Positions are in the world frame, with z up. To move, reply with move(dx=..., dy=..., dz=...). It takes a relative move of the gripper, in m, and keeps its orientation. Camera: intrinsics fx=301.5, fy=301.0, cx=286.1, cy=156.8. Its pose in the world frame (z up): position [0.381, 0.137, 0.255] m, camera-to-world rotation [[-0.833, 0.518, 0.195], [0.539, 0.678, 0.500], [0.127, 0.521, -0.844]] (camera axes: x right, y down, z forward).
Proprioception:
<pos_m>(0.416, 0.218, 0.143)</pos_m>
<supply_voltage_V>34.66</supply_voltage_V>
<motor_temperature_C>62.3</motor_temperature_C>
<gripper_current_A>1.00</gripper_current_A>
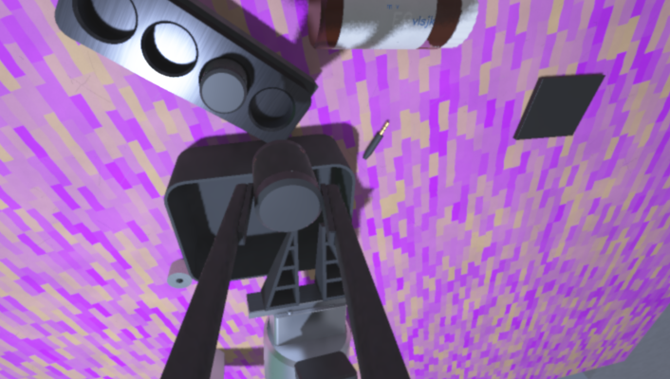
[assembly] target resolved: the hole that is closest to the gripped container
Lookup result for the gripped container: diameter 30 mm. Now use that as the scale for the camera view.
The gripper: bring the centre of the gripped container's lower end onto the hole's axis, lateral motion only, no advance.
move(dx=-0.001, dy=0.002, dz=0.000)
